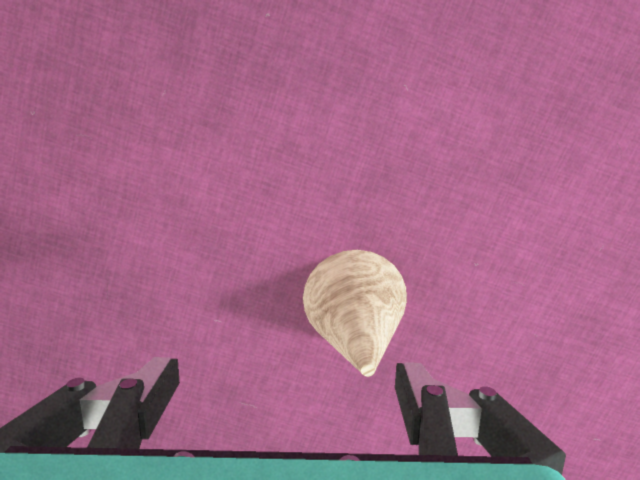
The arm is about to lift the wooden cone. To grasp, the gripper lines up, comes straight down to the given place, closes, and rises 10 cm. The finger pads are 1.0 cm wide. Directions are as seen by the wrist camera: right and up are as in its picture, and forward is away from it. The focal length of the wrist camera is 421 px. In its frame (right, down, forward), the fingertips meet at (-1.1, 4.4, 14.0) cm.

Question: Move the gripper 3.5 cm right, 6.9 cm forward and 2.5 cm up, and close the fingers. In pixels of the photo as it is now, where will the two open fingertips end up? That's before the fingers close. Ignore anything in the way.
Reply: (295, 277) and (440, 280)

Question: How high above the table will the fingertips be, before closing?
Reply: 7.7 cm

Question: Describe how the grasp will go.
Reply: The fingers miss it, and close on air.

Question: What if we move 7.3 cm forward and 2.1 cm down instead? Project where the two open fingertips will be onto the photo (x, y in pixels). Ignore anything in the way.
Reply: (227, 367) and (369, 370)

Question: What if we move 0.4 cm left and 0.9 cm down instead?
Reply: (167, 396) and (383, 401)
